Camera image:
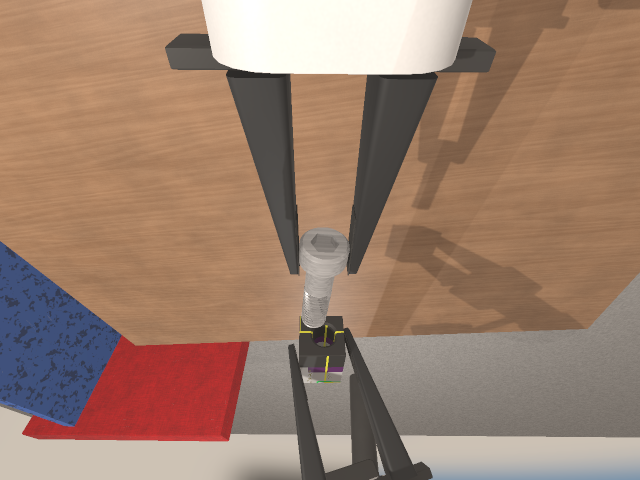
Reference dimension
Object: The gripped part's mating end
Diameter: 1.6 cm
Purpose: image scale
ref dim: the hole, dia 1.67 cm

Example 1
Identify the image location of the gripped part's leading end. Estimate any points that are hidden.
(313, 317)
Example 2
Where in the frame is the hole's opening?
(324, 334)
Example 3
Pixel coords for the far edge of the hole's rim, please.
(324, 324)
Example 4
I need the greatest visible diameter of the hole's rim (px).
23
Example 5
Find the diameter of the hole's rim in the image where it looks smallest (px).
21
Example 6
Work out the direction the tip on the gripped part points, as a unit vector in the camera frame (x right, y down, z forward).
[-0.09, 0.70, 0.71]
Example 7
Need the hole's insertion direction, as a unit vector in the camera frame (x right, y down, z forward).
[-0.03, 0.70, 0.71]
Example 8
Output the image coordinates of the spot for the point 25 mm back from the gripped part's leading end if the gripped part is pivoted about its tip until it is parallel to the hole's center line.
(314, 294)
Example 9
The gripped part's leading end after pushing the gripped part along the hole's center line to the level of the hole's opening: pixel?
(312, 338)
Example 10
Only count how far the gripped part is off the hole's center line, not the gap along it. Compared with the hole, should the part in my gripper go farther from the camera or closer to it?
It should go farther from the camera.
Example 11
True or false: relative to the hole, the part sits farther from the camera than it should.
False
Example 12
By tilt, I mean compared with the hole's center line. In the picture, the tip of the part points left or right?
left
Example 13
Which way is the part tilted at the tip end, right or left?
Left
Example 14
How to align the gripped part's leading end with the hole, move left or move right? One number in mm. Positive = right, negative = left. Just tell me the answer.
7.9
